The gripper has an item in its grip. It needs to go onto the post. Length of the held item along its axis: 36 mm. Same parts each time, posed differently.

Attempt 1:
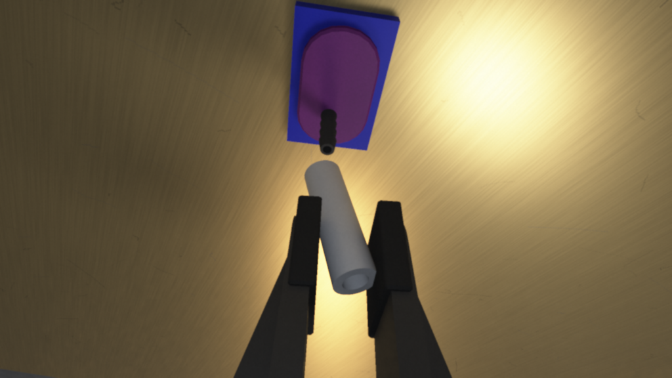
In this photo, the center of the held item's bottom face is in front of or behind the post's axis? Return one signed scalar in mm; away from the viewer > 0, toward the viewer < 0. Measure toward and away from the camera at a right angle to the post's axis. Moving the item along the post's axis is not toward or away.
+0.4
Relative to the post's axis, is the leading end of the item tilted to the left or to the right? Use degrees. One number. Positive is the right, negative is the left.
-14
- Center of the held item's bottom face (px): (322, 173)

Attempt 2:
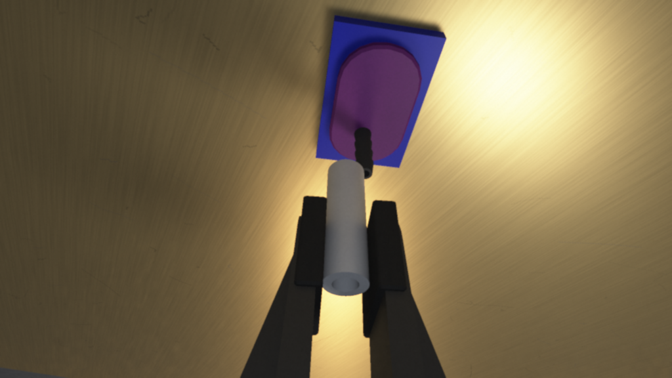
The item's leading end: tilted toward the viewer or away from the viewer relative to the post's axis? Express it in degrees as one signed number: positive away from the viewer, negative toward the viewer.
+1
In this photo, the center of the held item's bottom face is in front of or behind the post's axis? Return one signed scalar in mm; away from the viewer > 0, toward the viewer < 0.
-1.0
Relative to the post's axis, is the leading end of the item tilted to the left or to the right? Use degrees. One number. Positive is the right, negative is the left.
0
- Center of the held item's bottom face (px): (345, 172)

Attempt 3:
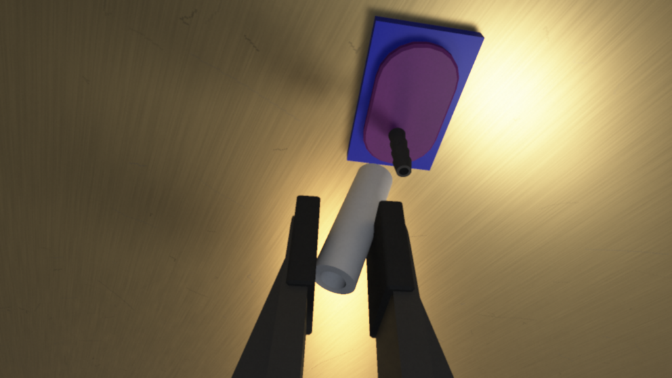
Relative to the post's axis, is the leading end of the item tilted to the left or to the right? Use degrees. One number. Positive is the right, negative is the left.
+18
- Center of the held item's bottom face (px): (374, 177)
